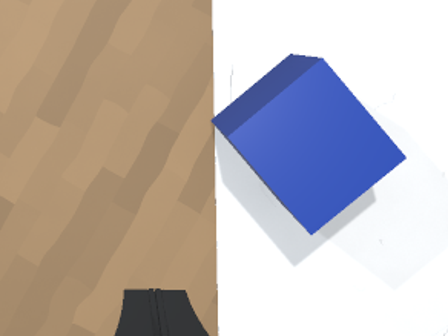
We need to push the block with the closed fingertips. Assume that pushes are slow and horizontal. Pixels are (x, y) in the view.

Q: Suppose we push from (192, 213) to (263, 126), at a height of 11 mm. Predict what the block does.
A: It slides, and turns clockwise by about 35° (seen from above).
